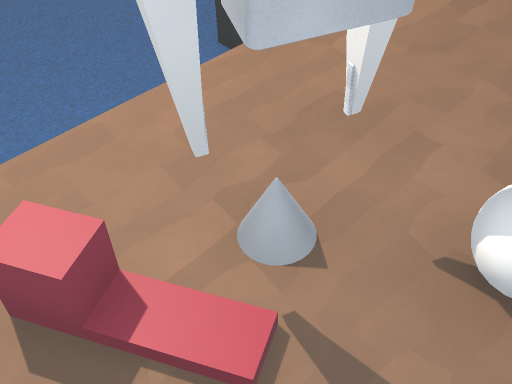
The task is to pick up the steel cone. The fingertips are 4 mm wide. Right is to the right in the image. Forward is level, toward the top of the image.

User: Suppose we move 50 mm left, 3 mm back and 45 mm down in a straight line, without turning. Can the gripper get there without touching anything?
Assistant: Yes
